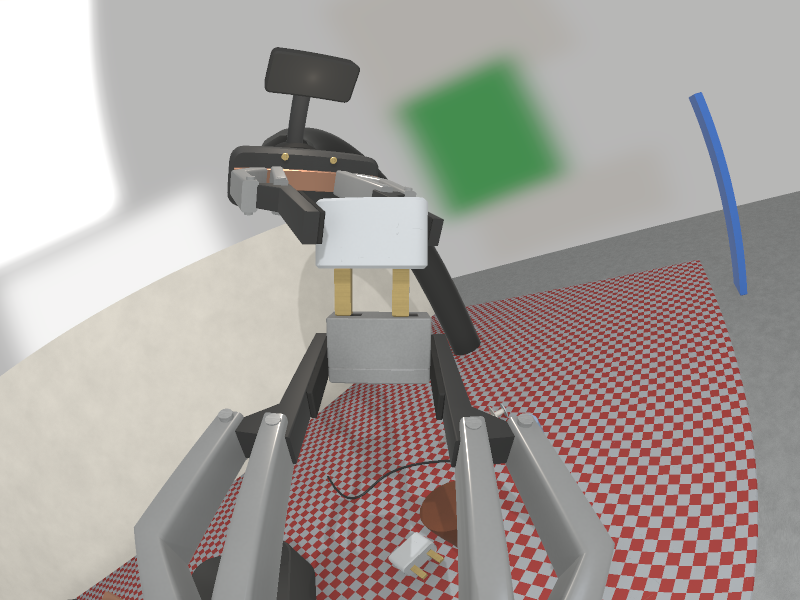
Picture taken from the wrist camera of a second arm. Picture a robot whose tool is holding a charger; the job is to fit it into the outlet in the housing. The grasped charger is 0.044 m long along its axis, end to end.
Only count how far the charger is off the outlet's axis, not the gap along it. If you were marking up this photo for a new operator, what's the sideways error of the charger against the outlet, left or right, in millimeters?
Left, 2.8 mm
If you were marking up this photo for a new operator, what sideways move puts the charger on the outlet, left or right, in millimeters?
Right, 2.8 mm
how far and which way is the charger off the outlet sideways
2.8 mm left
